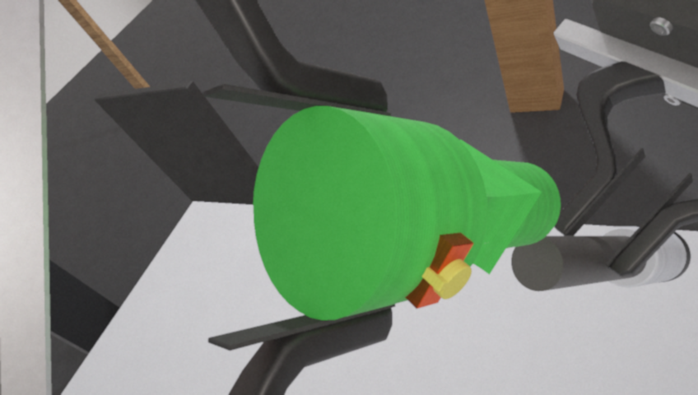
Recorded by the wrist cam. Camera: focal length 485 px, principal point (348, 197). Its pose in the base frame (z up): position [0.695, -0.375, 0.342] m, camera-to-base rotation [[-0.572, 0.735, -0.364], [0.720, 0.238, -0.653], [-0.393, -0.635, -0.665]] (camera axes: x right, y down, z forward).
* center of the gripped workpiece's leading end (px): (519, 203)
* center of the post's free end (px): (536, 263)
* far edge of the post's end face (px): (511, 262)
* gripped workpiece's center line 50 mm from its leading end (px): (367, 210)
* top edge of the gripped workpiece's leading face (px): (516, 162)
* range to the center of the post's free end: 12.1 cm
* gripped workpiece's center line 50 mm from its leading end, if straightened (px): (350, 190)
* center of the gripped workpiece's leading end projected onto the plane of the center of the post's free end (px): (534, 205)

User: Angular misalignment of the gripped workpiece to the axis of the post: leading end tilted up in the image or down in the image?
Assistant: up

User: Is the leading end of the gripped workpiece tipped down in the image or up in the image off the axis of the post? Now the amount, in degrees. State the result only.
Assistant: up, 4°

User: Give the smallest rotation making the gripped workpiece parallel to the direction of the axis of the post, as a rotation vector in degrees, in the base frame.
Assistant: [4, -2, -4]

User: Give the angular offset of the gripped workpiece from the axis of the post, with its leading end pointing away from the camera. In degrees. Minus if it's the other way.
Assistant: 4

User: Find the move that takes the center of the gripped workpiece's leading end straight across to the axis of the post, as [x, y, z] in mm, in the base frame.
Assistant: [10.3, 3.8, -7.9]

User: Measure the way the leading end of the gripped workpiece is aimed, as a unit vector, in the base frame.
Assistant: [-0.67, 0.04, -0.74]
